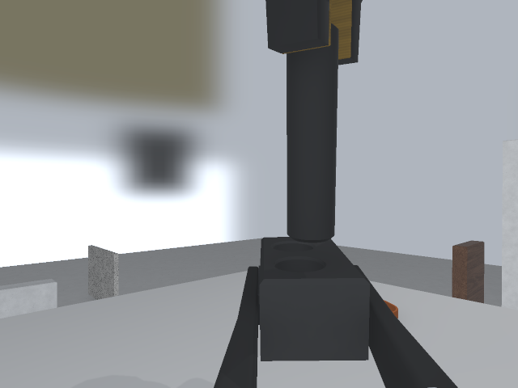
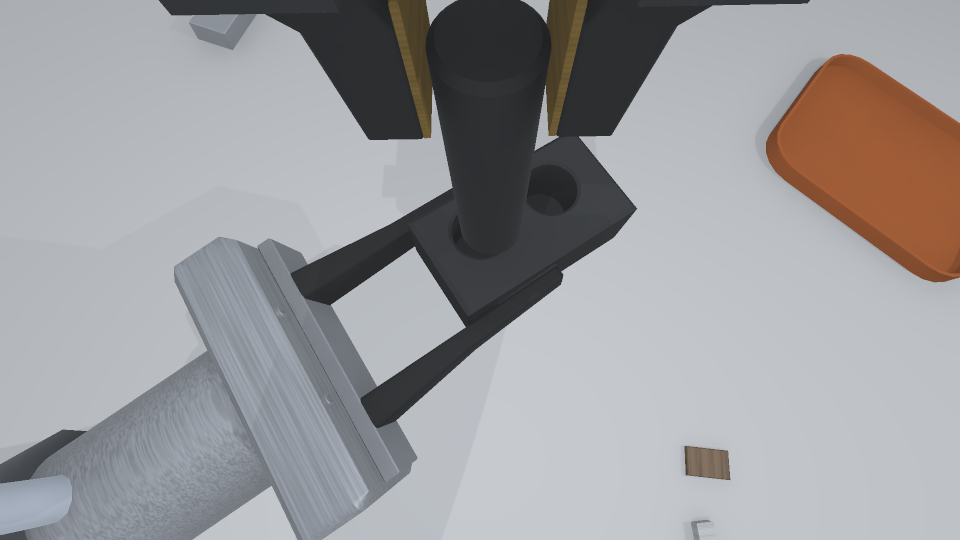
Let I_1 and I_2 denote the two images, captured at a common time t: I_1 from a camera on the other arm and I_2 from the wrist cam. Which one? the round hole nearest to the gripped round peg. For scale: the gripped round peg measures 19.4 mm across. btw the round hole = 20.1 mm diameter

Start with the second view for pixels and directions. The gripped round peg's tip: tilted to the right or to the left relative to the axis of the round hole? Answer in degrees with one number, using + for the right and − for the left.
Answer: 2

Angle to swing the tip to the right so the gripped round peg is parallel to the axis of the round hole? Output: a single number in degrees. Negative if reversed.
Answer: -2

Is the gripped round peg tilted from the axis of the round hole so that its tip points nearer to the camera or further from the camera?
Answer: Further

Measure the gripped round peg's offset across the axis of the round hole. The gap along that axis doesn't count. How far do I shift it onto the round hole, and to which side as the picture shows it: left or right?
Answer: 3.6 mm to the left

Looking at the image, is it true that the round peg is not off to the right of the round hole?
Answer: No

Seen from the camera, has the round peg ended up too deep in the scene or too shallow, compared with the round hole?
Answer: Too shallow

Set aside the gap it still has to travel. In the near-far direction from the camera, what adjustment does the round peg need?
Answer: Move it farther from the camera.
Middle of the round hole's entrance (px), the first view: (299, 263)
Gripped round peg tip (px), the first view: (310, 237)
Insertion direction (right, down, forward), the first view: [0.01, 0.99, 0.10]
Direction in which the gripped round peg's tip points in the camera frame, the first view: [0.01, 0.99, 0.16]
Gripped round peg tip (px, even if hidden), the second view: (491, 227)
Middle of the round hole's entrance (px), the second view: (480, 229)
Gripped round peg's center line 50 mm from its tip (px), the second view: (489, 144)
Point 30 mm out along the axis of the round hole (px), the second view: (481, 189)
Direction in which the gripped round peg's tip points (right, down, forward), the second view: [0.01, 0.28, 0.96]
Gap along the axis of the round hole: 11.0 mm
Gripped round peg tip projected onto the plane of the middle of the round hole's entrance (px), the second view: (489, 239)
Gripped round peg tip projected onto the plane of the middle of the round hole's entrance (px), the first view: (310, 262)

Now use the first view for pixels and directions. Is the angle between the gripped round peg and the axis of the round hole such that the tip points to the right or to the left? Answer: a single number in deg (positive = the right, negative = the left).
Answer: 0
